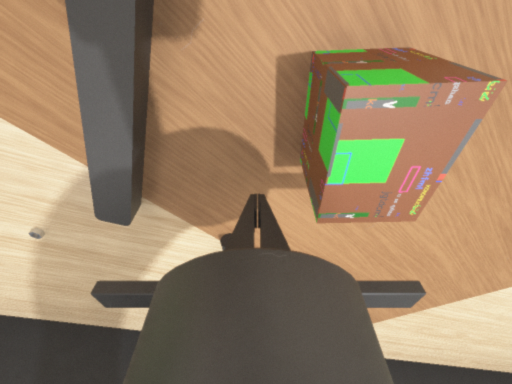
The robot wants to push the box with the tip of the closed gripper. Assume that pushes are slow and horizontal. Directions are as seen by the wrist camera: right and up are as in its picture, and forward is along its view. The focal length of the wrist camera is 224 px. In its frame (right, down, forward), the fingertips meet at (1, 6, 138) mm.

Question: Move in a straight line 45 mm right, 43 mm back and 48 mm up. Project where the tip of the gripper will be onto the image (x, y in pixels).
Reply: (363, 93)

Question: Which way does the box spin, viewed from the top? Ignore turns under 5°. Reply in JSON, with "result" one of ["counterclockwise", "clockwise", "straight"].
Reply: {"result": "clockwise"}
